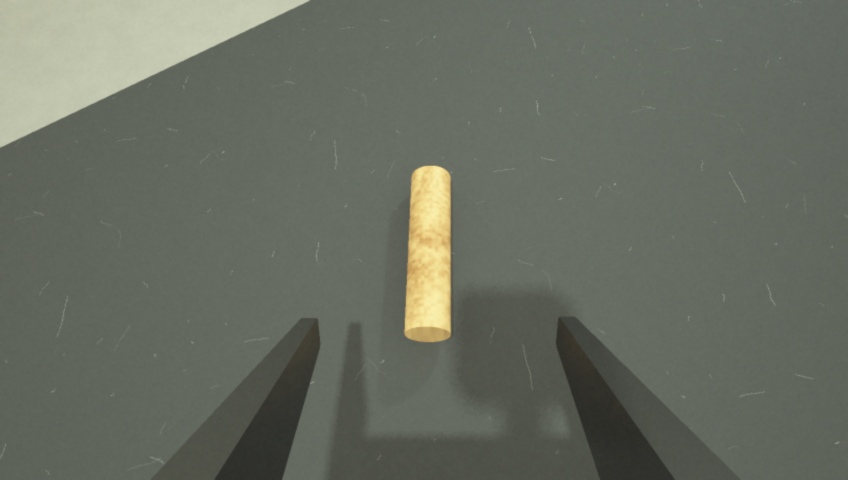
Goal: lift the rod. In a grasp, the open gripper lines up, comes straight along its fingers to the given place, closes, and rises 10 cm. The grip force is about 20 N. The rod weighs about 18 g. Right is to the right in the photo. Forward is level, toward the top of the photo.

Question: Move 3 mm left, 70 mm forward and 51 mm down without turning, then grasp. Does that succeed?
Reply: Yes.

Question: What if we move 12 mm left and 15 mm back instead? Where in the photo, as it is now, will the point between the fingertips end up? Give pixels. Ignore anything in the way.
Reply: [401, 373]

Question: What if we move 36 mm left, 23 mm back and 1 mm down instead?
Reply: [327, 401]

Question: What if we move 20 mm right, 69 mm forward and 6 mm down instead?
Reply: [482, 178]

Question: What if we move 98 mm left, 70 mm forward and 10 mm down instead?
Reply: [210, 184]
